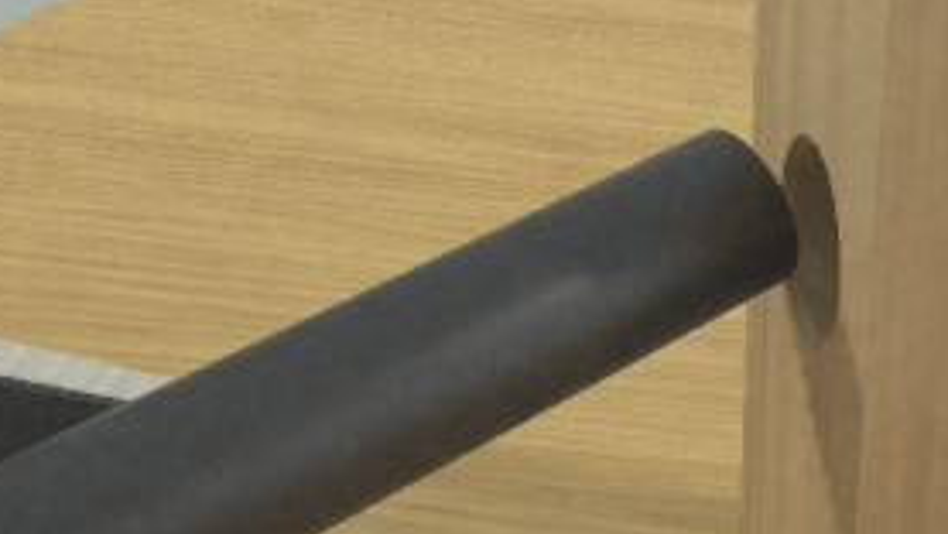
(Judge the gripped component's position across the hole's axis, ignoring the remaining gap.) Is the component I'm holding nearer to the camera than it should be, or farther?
It's farther than it should be.

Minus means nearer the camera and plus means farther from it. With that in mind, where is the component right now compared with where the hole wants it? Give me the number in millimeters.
+7.5 mm

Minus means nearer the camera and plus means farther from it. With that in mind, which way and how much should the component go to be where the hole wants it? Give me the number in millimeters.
-7.5 mm

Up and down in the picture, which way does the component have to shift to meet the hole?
Down

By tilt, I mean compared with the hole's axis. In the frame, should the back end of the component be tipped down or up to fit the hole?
up

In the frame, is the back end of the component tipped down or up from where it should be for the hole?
down

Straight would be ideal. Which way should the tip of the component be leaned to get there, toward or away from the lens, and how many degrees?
Toward the lens, 15.0°

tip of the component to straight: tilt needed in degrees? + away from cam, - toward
-15.0°

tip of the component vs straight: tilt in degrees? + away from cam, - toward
+15.0°
